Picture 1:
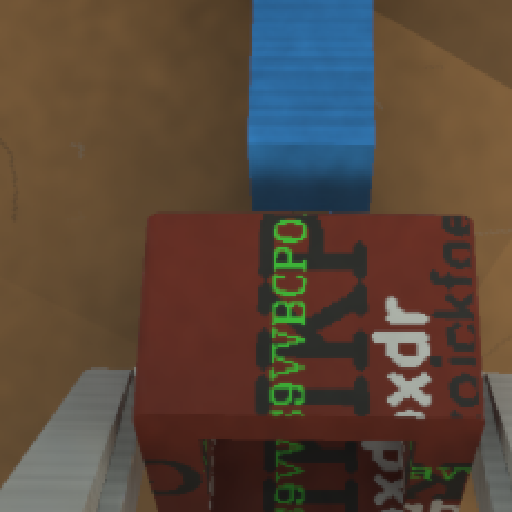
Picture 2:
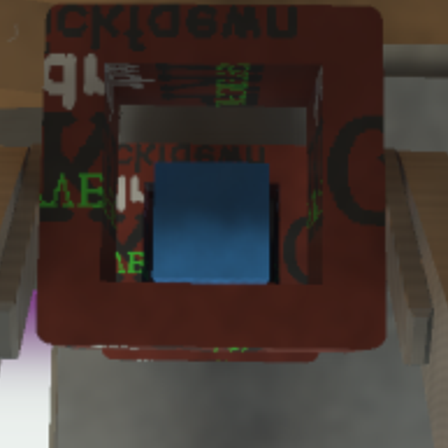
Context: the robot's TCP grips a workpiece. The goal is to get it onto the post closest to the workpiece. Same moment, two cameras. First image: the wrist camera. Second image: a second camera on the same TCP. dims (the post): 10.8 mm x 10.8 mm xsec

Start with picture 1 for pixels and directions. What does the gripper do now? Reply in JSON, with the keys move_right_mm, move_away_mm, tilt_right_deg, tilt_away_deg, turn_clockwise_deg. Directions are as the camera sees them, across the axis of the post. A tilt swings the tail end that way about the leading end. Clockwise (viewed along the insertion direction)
{"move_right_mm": 0.0, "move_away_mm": -0.6, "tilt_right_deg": 0, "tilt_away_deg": 0, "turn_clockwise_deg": 0}
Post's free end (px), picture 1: [310, 179]
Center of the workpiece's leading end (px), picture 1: [309, 290]
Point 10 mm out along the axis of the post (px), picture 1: [309, 278]
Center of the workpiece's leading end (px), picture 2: [212, 199]
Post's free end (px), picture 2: [211, 219]
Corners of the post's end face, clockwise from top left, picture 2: [154, 161], [269, 162], [269, 279], [152, 277]
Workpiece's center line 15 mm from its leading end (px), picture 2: [212, 175]
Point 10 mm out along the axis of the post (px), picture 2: [211, 207]
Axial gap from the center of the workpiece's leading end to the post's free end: 10.9 mm
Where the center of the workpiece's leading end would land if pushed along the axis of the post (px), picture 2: [211, 213]
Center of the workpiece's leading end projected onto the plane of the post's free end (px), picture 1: [310, 183]

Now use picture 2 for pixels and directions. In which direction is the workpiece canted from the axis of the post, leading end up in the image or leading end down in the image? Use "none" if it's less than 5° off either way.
none
